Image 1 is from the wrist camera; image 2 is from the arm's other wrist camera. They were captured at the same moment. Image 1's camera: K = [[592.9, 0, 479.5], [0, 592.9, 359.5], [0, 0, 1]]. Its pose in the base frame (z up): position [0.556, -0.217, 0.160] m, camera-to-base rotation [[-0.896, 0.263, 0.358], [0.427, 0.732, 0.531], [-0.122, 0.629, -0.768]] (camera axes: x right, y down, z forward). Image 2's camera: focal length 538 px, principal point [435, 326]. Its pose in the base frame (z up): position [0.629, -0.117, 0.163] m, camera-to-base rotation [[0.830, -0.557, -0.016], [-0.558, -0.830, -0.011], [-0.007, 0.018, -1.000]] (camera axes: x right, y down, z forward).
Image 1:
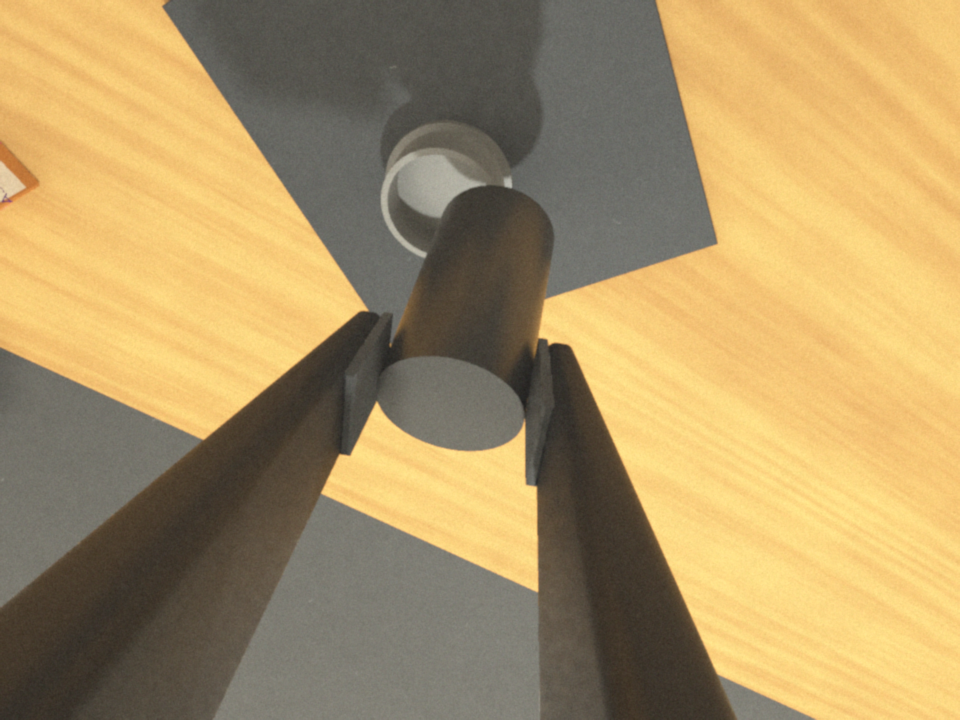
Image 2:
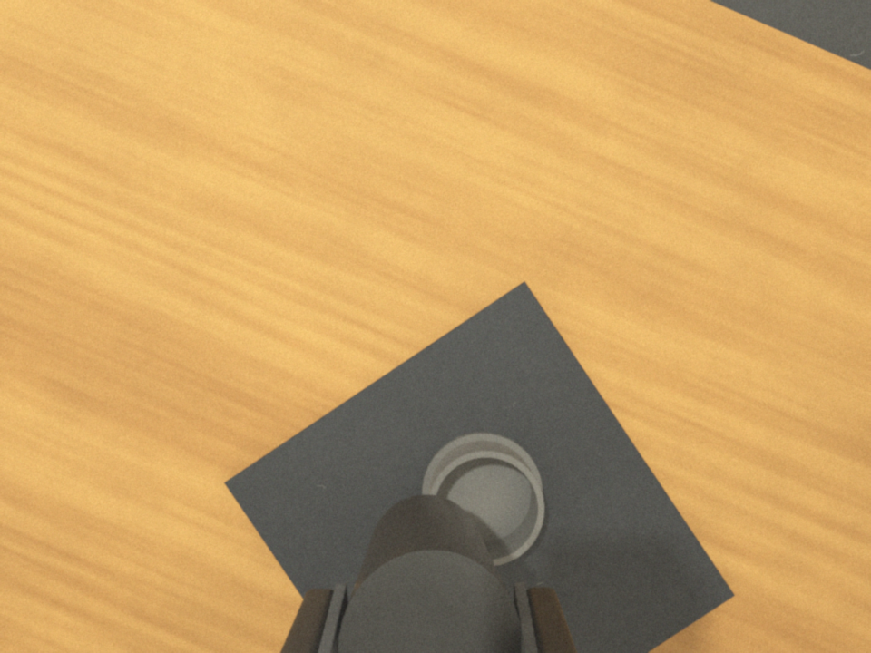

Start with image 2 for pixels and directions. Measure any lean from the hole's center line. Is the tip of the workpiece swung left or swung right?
It's swung left.
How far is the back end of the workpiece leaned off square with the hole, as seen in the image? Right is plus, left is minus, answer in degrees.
3.1°
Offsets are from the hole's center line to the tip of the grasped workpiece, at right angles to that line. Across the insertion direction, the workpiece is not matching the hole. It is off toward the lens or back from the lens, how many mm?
Back from the lens, 3.0 mm.
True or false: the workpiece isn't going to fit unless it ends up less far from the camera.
True
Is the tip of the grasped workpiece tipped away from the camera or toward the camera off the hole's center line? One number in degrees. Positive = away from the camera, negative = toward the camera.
+9.2
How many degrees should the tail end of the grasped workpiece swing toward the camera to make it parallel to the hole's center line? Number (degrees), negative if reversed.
-9.2
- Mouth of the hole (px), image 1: [440, 208]
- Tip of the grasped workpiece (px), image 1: [496, 236]
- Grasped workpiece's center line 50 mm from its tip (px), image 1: [450, 403]
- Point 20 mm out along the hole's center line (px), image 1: [425, 245]
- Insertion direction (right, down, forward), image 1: [0.12, -0.63, 0.77]
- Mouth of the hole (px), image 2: [486, 508]
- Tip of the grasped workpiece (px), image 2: [425, 552]
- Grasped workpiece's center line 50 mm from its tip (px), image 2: [430, 643]
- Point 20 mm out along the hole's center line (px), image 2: [493, 539]
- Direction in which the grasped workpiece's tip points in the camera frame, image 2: [-0.03, 0.15, 0.99]
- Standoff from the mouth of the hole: 17.4 mm
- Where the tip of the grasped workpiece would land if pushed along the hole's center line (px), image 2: [427, 524]
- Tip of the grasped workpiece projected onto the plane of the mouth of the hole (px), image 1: [503, 204]
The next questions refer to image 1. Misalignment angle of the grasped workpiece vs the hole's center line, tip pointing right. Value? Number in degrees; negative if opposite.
+0.9
